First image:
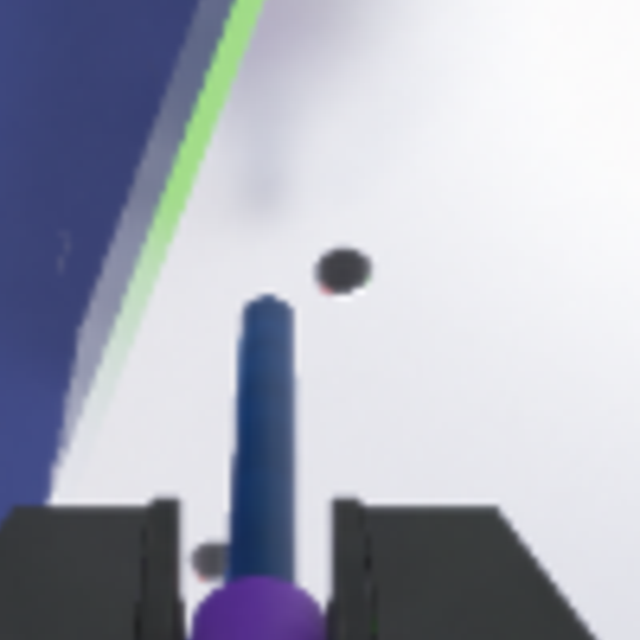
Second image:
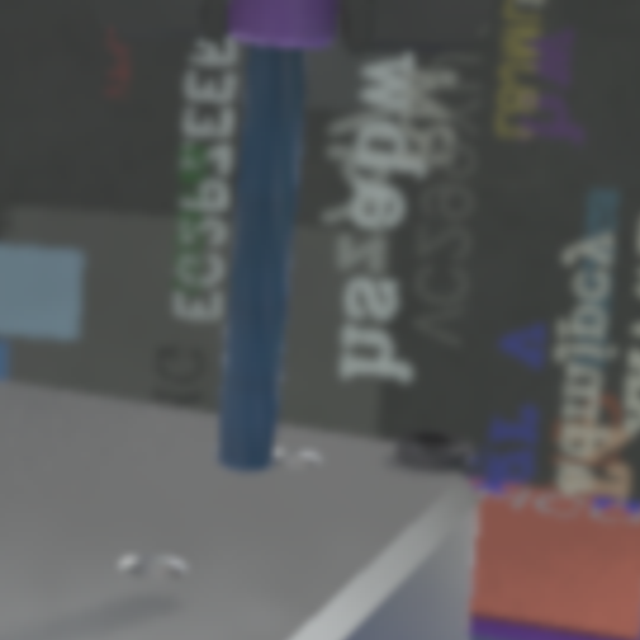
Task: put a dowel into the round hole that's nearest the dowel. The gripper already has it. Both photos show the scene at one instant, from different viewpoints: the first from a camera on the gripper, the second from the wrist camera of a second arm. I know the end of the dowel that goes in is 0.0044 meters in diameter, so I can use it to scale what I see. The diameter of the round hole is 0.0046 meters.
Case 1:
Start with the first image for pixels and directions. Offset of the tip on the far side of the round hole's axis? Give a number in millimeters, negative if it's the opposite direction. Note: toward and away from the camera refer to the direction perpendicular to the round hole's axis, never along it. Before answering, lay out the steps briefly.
The first image: tip at x=267, y=316, round hole at x=343, y=273
The second image: tip at x=244, y=465, round hole at x=153, y=566
Let g be the gap along the axis, d the offset away from the first image's camera, and s the offset to the right in the first image
s ≈ -6.3 mm
In the first image it looks 2.8 mm out along the axis: 0.52 g + 0.85 d + 0.04 s = 2.8
In the second image it looks 7.9 mm out along the axis: 0.95 g + 0.32 d - 0.01 s = 7.9
Solving: g = 8.9 mm, d = -1.8 mm
So: -1.8
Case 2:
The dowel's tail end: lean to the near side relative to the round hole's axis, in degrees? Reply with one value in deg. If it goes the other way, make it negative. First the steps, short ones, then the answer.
If it were straight, the dowel would be seen about 33° from end-on
It's seen about 33° from end-on
Its tail end leans 33 - 33 = 0°
So: 0
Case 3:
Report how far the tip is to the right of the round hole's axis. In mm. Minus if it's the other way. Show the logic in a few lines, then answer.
Tip at x=267, y=316, round hole at x=343, y=273
Gap along the axis ≈ 8.9 mm
Pushed straight in, it lands at x=266, y=257
Its miss has a component of 75.7 px left
Scale that way ≈ 12.05 px/mm
Offset = 75.7 / 12.05 = 6.3 mm
So: -6.3
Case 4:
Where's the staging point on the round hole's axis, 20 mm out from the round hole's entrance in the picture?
x=357, y=419
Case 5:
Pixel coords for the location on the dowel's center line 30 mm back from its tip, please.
x=260, y=592
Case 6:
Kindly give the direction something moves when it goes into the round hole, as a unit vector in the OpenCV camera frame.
[0.00, -0.44, 0.90]
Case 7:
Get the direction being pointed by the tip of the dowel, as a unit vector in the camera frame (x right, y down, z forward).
[0.02, -0.44, 0.90]
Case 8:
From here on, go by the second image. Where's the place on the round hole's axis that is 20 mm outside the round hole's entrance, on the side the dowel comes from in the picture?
x=167, y=313
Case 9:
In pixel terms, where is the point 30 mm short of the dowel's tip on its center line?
x=276, y=74
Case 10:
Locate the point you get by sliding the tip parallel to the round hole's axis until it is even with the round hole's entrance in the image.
x=237, y=578
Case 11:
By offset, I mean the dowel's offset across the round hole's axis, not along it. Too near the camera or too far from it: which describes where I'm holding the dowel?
Too near the camera.
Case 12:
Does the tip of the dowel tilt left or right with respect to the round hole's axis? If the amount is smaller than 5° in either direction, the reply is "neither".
neither
